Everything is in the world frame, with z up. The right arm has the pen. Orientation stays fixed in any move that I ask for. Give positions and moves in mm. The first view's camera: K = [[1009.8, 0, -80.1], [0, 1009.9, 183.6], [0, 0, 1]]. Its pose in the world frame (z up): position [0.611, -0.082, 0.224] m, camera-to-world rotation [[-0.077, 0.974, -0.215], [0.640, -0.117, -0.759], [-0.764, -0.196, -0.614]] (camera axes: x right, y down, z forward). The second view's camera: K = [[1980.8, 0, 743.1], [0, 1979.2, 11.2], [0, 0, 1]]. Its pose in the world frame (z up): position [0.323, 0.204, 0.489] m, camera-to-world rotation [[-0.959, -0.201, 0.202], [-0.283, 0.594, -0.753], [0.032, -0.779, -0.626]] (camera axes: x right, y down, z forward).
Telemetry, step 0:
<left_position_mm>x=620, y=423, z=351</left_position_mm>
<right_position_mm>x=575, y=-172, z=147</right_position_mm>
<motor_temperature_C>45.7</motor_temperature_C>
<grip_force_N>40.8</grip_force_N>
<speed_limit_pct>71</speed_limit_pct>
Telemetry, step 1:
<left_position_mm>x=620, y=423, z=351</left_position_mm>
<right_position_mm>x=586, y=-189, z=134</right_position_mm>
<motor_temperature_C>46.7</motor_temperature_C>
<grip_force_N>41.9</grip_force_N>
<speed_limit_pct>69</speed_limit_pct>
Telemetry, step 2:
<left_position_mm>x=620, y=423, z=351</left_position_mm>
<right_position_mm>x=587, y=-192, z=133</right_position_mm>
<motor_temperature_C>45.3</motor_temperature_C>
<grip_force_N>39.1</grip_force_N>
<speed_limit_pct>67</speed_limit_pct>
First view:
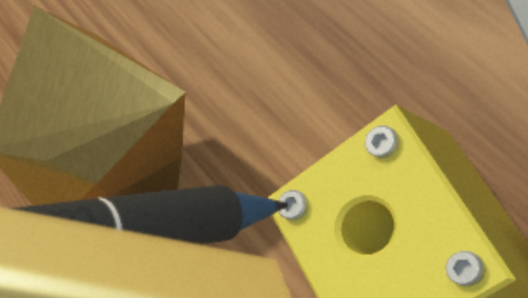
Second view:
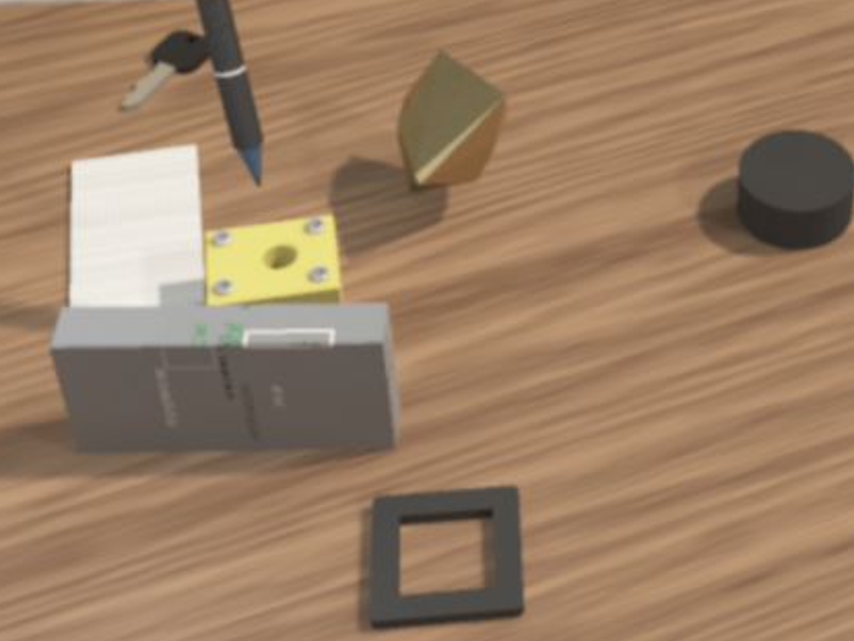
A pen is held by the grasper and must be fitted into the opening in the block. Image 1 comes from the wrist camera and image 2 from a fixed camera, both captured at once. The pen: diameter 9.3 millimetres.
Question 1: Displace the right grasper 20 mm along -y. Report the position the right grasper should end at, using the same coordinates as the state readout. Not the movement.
x=587, y=-212, z=133
